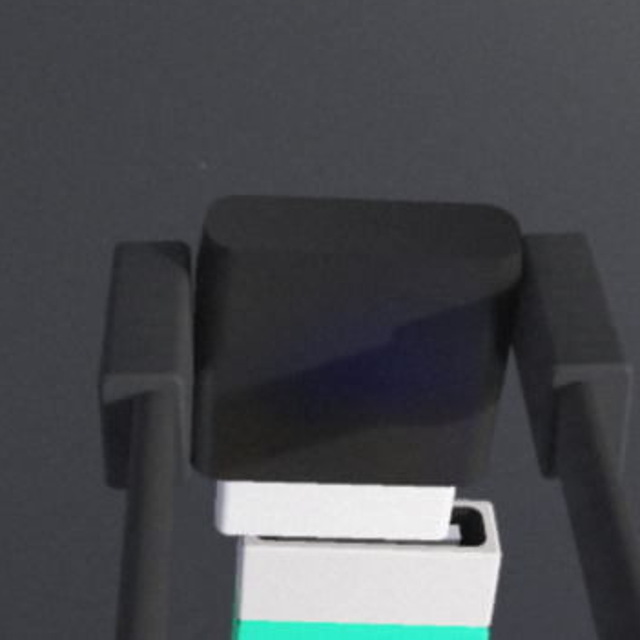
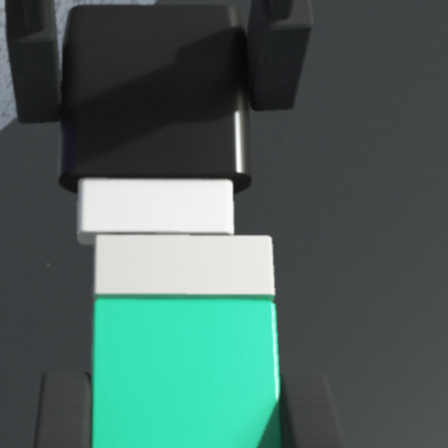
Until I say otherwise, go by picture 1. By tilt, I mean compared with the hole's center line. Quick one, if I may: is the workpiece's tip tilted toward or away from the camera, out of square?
Away
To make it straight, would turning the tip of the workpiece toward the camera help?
Yes
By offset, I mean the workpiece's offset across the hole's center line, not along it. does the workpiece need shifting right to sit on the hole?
yes
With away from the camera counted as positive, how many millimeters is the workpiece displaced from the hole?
-1 mm
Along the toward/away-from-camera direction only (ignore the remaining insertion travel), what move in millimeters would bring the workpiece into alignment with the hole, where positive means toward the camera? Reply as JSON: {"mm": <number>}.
{"mm": -1}
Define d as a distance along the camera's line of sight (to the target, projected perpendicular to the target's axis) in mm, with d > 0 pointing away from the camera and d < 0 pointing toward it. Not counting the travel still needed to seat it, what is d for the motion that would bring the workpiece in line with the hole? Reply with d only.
1
